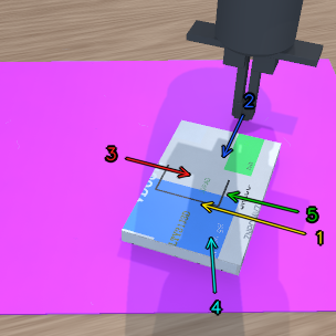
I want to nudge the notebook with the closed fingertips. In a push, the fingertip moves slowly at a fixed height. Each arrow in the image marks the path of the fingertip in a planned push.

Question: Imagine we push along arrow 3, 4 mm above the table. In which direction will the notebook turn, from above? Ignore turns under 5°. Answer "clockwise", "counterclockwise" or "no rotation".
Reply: clockwise
